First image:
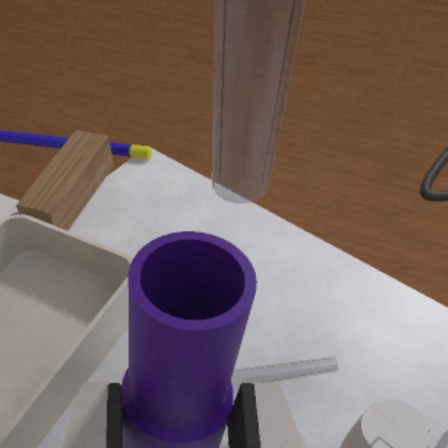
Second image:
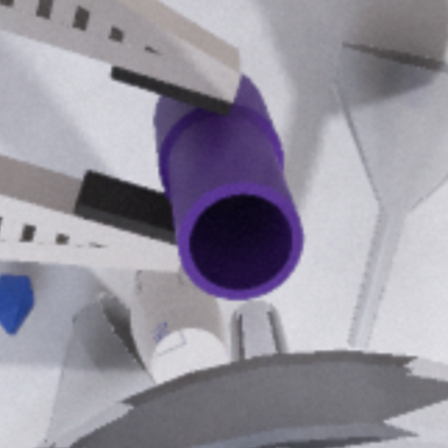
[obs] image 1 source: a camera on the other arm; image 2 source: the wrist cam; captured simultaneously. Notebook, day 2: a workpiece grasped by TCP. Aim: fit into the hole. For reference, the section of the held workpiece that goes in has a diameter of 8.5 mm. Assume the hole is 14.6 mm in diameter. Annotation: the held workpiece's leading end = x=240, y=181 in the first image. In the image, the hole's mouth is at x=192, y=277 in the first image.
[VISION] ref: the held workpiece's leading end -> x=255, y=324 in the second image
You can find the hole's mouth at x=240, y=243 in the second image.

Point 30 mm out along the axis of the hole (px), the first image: x=219, y=72
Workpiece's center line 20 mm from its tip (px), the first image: x=257, y=18
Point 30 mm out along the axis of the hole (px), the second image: x=266, y=345
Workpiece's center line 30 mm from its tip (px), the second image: x=271, y=425
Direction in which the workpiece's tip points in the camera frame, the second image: [-0.01, -0.43, 0.90]
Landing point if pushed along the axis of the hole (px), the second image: x=244, y=275
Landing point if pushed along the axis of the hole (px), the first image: x=223, y=267
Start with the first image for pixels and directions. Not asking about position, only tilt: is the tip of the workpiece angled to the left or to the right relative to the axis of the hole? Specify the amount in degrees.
Right, 4.1 deg
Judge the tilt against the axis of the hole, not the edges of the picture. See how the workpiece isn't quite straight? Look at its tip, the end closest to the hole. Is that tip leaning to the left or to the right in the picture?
Right
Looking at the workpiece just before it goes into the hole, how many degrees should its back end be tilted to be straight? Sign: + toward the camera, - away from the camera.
-6.1°
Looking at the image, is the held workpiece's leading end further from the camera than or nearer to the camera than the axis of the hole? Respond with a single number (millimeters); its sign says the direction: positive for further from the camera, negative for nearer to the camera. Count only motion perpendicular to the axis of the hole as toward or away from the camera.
2.8
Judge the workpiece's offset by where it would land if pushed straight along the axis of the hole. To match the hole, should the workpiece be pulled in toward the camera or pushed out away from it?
Pulled in
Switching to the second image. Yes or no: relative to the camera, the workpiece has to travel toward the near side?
Yes
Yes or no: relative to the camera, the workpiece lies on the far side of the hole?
Yes
